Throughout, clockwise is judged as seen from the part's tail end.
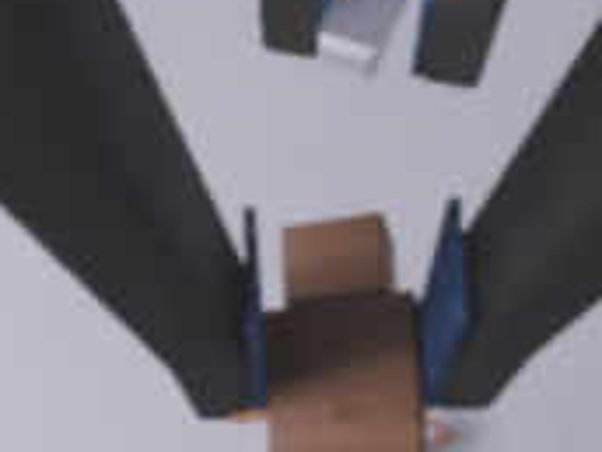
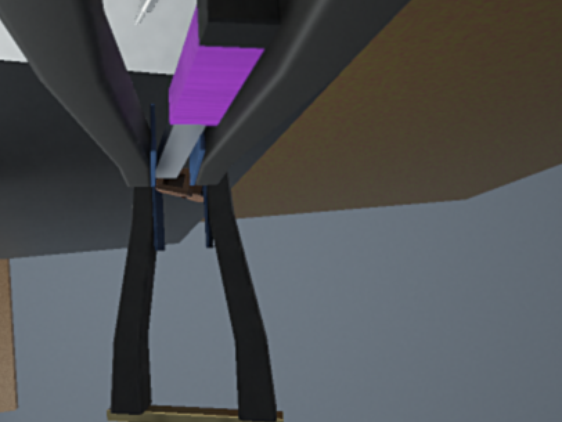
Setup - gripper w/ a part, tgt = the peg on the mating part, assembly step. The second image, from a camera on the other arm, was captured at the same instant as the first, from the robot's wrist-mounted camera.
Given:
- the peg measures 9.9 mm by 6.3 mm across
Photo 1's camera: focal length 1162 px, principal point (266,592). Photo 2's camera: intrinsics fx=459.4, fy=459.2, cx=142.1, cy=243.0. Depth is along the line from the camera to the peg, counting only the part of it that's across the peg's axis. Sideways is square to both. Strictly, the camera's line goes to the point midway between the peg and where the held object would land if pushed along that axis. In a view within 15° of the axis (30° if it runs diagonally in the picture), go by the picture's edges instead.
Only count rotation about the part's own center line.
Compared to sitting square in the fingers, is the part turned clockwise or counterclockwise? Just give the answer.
counterclockwise
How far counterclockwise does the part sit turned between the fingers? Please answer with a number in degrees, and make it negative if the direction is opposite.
14
